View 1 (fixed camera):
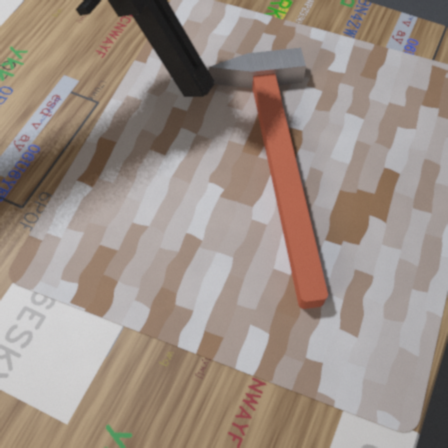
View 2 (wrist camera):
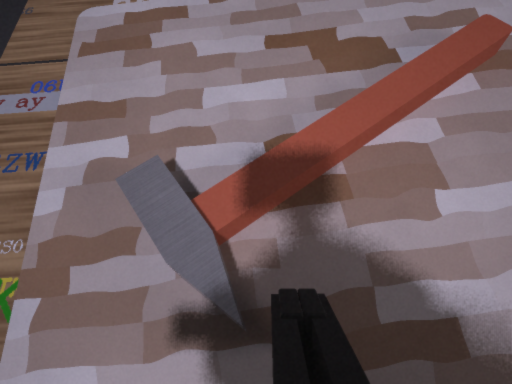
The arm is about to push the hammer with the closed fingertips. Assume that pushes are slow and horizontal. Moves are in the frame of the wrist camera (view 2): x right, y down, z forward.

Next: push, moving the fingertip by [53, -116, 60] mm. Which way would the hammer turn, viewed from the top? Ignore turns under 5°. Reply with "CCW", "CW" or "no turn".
CCW

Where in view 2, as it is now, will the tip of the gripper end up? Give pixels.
[379, 70]
